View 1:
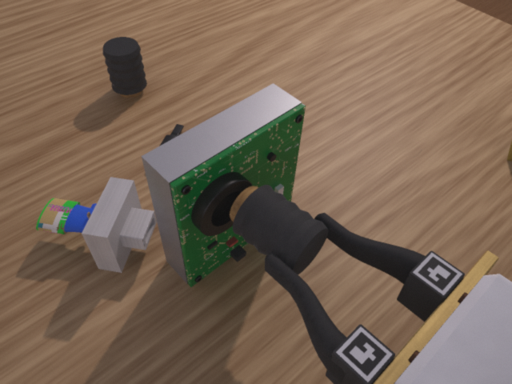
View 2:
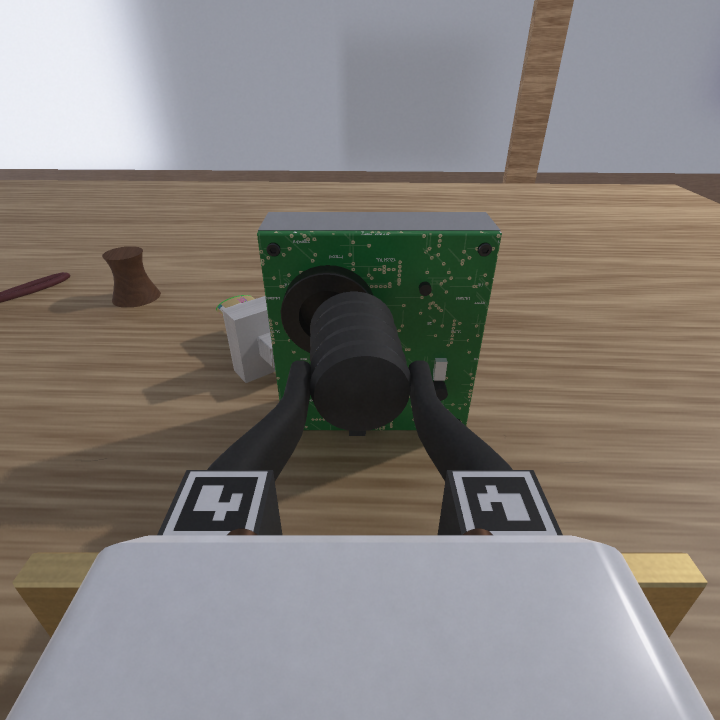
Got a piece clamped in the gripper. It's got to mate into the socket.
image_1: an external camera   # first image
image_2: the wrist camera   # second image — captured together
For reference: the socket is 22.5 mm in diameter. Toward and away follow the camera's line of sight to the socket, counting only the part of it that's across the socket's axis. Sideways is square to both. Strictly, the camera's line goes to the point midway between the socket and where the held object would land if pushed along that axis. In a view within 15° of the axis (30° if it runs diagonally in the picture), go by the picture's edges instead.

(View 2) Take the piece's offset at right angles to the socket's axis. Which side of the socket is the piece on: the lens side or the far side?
the lens side

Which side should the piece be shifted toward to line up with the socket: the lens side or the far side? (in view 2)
the far side

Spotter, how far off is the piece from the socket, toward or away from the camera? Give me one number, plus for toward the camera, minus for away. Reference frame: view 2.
+0.9 mm

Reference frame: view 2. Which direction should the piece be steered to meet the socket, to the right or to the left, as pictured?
It should be steered to the left.

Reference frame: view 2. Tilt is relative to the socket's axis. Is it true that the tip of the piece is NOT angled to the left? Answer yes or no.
no

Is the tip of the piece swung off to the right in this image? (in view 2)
No.
